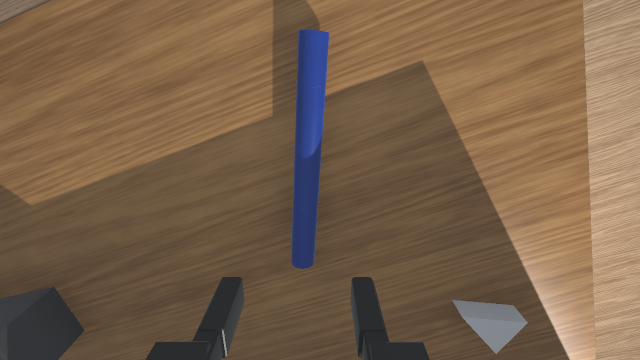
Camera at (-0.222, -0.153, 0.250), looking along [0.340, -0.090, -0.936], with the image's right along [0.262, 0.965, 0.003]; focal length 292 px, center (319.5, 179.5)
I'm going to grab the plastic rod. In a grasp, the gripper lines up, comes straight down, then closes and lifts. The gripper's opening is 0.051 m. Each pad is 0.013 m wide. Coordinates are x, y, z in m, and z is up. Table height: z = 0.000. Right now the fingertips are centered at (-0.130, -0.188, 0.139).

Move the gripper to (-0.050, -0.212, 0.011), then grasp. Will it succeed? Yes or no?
No

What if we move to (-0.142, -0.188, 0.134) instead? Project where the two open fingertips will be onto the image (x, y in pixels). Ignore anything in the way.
(237, 263) and (344, 263)
